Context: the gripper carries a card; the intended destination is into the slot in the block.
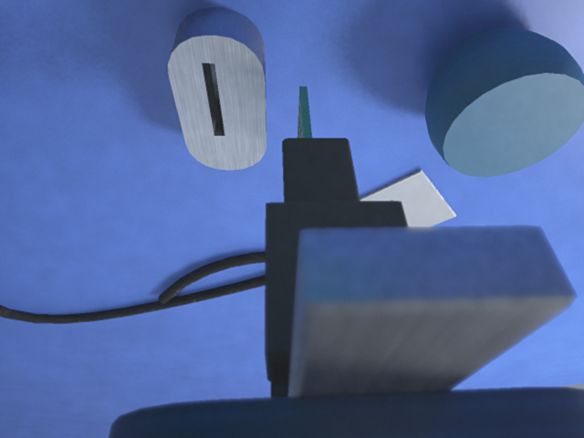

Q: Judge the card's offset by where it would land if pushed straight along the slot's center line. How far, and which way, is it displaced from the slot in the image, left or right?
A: 25.7 mm right

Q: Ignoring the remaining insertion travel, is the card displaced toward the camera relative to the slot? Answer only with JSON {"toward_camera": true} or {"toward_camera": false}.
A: {"toward_camera": false}

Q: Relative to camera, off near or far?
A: Far
